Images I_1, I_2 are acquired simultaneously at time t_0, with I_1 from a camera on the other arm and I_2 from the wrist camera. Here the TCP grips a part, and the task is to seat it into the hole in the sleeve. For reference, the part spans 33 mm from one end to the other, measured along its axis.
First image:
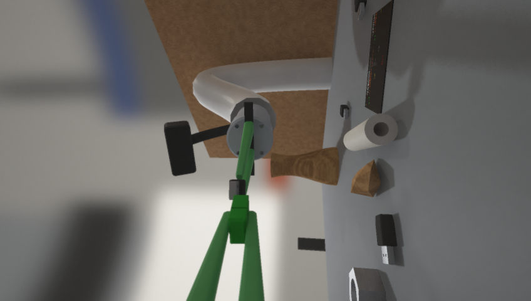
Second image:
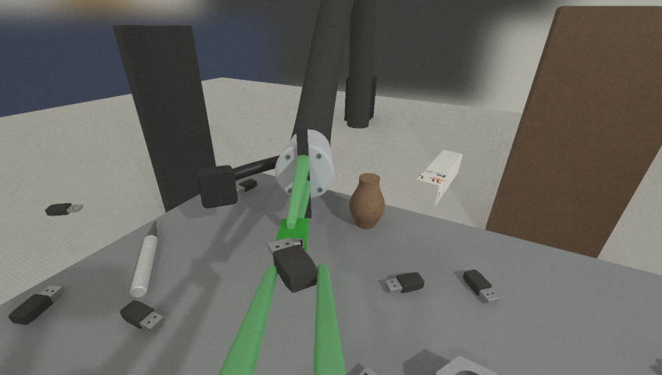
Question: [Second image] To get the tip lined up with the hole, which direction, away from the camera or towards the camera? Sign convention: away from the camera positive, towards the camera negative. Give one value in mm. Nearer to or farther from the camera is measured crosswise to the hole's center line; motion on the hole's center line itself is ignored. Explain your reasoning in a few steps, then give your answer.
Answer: The second image: tip at (279, 243), hole at (291, 243)
The first image: tip at (232, 190), hole at (241, 206)
Let g be the gap along the axis, d the offset away from the second image's camera, and s the offset to the right in the second image
s ≈ -6.6 mm
In the second image it looks 1.2 mm out along the axis: 0.52 g + 0.85 d + 0.03 s = 1.2
In the first image it looks -7.4 mm across the axis (right is positive): 0.9 d + 0.43 s = -7.4
Solving: g = 11.0 mm, d = -5.1 mm
Answer: 5.1

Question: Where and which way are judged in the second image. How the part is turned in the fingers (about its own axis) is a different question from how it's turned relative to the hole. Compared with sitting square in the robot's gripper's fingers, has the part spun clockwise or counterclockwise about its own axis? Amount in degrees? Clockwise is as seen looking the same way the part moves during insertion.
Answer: clockwise, 1°

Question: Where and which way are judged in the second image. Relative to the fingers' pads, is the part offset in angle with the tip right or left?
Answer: left

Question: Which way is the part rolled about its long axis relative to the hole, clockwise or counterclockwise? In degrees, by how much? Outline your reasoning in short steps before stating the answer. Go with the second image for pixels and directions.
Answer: Across its tip, its midline runs from (267, 246) to (289, 240)
Matched to the hole, that would run from (267, 246) to (289, 240)
So it's rolled about 0°
Answer: 0°

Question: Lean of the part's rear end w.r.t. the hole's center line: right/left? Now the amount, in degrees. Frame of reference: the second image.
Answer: right, 27°

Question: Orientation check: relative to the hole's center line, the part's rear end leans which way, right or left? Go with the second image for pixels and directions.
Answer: right

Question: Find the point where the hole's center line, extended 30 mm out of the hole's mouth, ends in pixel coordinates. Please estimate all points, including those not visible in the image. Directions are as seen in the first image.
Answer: (245, 183)

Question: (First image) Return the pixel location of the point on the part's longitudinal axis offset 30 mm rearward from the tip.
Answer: (239, 188)

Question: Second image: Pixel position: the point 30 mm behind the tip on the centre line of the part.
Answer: (301, 276)

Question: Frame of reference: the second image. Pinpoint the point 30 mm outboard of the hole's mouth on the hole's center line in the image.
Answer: (285, 276)

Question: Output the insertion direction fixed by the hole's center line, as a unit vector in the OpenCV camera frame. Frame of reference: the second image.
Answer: [-0.02, -0.35, 0.94]

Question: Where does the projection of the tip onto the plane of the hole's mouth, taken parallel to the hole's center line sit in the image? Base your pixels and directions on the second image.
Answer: (281, 233)

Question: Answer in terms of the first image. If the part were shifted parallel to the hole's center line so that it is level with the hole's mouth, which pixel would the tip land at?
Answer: (230, 199)

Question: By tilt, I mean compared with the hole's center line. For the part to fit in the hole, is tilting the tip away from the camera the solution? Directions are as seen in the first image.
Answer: Yes

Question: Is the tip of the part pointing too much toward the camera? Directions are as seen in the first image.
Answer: Yes
